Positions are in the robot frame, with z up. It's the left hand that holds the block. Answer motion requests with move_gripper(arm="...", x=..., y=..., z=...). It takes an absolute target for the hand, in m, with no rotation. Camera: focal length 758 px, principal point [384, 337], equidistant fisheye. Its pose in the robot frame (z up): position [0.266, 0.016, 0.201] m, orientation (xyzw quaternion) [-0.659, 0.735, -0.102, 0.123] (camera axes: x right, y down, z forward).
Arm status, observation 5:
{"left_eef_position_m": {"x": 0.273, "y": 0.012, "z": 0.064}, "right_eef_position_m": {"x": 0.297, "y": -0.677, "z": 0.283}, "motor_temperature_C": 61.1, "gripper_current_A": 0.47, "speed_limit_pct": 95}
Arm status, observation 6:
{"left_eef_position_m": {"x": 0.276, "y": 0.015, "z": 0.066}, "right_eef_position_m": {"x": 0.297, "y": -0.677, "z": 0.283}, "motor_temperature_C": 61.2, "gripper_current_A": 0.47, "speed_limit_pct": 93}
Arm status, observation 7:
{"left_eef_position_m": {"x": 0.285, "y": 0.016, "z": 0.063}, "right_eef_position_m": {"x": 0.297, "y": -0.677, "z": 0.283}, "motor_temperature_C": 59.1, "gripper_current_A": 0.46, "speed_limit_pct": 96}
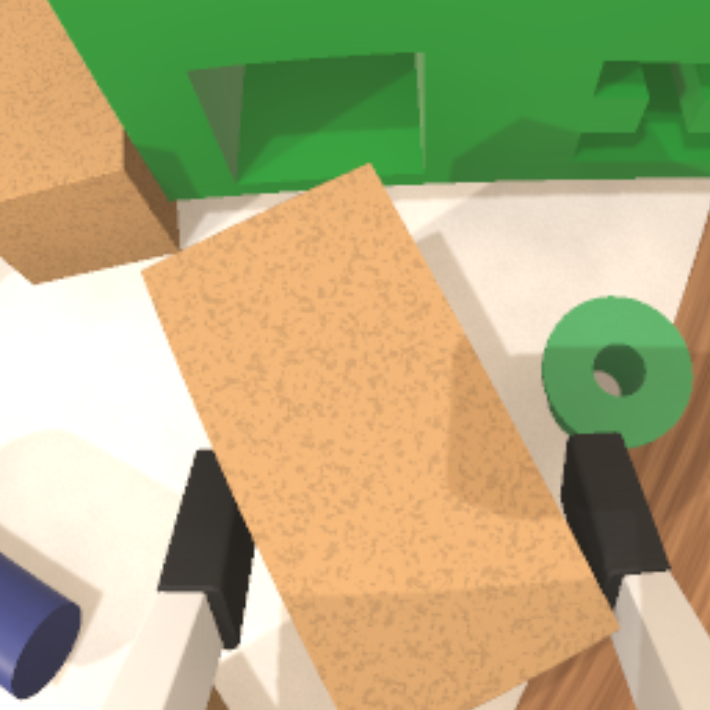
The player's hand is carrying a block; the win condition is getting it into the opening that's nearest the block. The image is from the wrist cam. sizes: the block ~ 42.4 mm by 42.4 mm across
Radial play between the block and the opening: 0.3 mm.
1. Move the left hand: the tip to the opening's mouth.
move_gripper(arm="left", x=0.313, y=0.006, z=0.066)

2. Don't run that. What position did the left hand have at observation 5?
{"x": 0.273, "y": 0.012, "z": 0.064}
